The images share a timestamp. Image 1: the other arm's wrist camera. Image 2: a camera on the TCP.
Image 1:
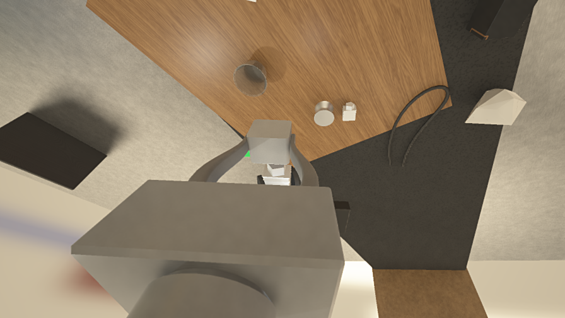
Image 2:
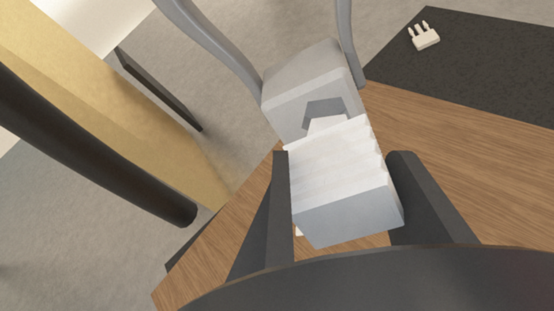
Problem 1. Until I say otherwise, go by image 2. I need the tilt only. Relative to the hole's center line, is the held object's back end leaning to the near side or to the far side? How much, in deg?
0°
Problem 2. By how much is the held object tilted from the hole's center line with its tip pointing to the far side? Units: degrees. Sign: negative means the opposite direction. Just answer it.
0
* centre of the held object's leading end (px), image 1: [276, 163]
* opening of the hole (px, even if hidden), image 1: [276, 155]
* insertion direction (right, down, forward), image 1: [0.00, -0.78, -0.62]
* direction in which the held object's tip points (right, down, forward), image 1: [0.00, -0.78, -0.62]
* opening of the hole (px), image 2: [325, 117]
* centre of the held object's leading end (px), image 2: [329, 133]
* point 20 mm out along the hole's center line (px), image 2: [333, 153]
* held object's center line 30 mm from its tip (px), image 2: [343, 201]
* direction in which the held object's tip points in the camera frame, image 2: [0.00, -0.66, 0.75]
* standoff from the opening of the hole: 9.8 mm
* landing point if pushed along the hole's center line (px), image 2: [326, 117]
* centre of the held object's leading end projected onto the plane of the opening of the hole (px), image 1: [276, 155]
